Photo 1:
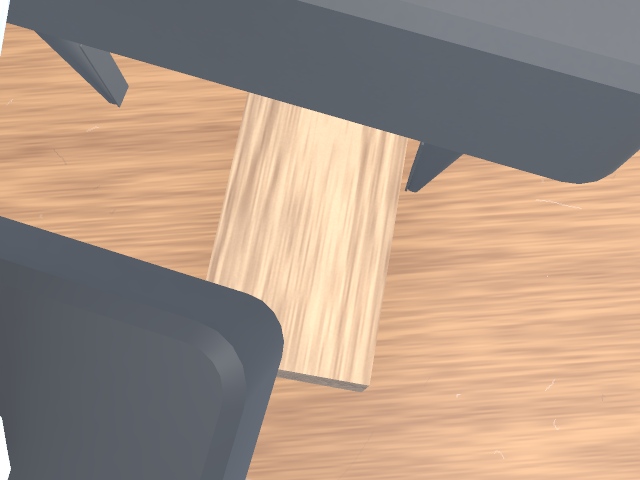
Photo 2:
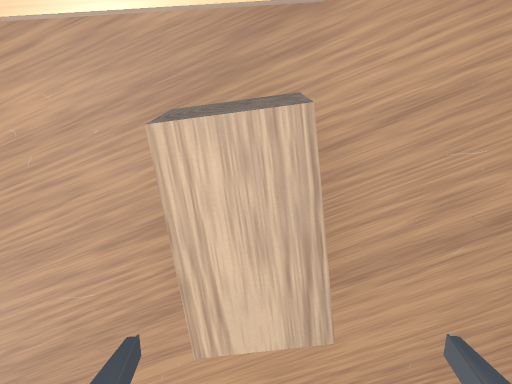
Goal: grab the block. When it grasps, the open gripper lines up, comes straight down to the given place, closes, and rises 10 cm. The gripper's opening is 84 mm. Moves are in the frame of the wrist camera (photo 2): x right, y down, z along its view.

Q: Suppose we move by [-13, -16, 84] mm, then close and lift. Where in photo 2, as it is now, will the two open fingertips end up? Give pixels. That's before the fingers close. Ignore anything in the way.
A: [162, 245] and [338, 245]

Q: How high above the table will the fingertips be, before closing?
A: 19 mm

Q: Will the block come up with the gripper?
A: Yes.
